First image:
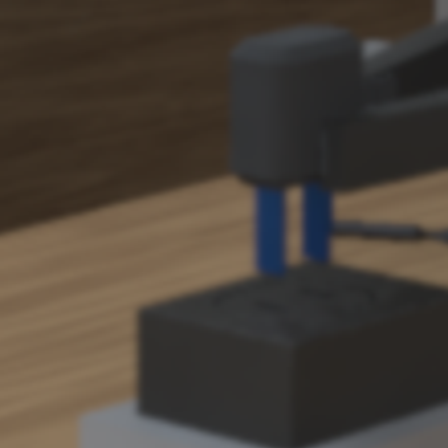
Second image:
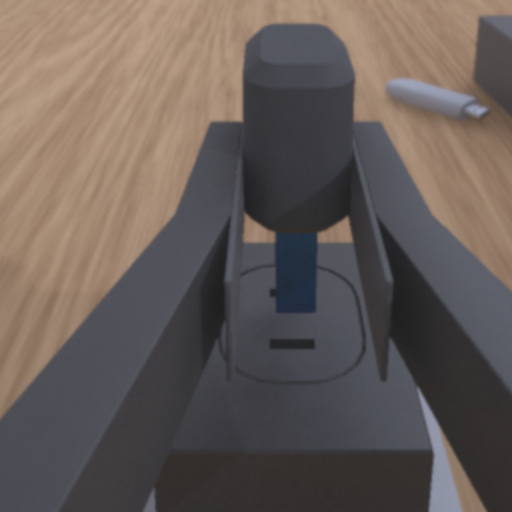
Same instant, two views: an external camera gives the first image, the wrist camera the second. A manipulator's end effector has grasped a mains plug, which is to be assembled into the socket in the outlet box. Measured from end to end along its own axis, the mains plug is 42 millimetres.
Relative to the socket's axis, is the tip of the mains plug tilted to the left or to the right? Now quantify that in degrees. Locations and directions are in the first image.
0 degrees
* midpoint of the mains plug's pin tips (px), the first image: (293, 267)
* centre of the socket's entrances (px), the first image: (294, 300)
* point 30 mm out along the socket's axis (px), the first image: (297, 138)
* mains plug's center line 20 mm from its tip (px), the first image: (295, 159)
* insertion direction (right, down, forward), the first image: [0.04, 0.93, 0.36]
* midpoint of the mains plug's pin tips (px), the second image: (294, 285)
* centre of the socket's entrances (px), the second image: (291, 317)
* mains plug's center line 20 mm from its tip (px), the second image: (295, 177)
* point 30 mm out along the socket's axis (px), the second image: (292, 155)
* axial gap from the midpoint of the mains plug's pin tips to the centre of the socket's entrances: 6 mm
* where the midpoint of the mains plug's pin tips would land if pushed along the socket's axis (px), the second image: (293, 317)
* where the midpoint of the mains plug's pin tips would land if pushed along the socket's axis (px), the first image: (292, 299)
